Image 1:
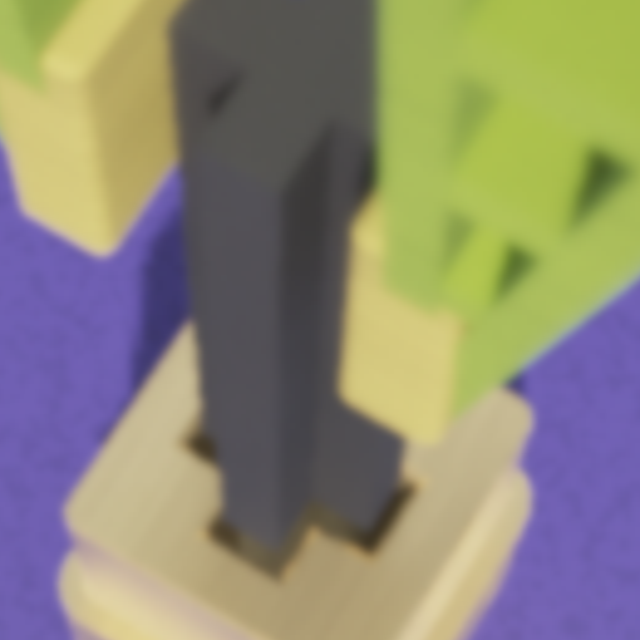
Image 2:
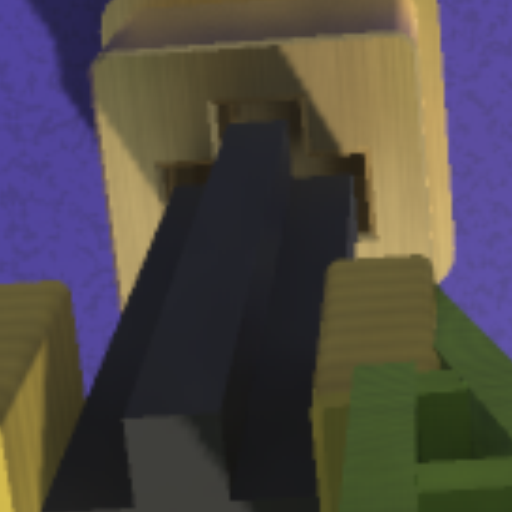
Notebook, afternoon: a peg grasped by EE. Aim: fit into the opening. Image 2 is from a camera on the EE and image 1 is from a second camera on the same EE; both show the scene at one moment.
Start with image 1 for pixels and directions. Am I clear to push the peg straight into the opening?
Yes. It's lined up and straight, so slide it straight in.
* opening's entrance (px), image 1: (300, 461)
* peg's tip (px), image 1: (300, 455)
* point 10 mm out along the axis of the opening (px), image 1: (302, 418)
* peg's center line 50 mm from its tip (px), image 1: (311, 177)
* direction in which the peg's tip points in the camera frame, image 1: [0.01, 0.38, 0.92]
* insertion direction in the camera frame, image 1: [0.01, 0.39, 0.92]
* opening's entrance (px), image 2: (266, 202)
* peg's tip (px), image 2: (266, 208)
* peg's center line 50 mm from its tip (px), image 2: (212, 440)
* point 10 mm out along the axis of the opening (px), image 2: (258, 235)
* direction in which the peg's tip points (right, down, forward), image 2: [-0.01, -0.35, 0.94]
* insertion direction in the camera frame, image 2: [0.00, -0.34, 0.94]
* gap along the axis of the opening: 2 mm
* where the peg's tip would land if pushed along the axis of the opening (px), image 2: (267, 202)
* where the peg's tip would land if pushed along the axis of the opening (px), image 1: (300, 462)
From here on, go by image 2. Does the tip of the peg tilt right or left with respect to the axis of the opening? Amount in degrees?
0°
